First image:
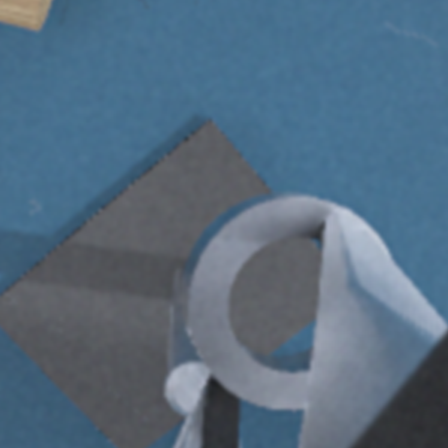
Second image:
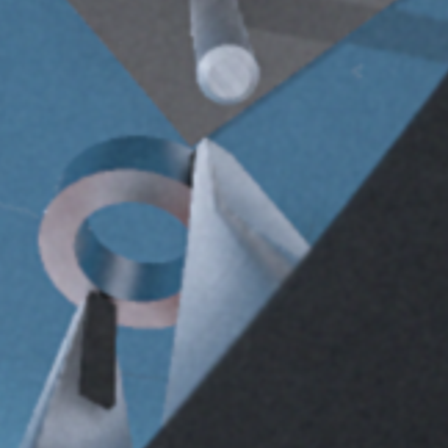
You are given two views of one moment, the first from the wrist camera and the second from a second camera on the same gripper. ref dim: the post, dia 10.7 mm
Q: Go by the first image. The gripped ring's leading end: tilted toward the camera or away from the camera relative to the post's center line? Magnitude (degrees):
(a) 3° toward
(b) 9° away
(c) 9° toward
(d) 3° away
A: b
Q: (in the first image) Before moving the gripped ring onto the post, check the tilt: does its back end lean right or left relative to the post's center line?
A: Right
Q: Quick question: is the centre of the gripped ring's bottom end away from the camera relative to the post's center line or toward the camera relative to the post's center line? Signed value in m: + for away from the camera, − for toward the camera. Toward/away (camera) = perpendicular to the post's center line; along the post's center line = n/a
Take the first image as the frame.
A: -0.0205
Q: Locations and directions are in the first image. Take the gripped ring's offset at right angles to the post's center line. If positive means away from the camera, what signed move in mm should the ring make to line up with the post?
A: +20.5 mm
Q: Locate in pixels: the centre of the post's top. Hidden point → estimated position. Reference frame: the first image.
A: [195, 394]
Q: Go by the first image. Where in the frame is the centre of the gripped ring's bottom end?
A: [281, 293]
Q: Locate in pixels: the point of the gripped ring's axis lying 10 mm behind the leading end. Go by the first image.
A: [295, 304]
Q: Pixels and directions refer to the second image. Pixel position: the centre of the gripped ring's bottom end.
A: [145, 216]
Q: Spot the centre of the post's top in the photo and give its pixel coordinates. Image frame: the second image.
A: [228, 77]
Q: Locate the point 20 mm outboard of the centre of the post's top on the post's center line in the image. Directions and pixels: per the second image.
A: [237, 118]
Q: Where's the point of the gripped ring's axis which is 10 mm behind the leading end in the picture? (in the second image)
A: [136, 251]
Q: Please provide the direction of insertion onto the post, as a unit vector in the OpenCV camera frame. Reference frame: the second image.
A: [0.05, -0.42, 0.91]
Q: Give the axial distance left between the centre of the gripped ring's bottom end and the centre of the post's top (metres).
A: 0.0097 m
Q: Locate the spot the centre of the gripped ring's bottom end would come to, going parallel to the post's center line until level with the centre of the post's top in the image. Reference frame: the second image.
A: [146, 192]
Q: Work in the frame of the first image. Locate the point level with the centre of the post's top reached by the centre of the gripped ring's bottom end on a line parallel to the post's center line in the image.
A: [276, 274]
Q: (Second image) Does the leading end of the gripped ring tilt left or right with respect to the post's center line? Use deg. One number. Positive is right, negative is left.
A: 8
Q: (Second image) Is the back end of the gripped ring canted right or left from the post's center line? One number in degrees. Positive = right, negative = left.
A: -8
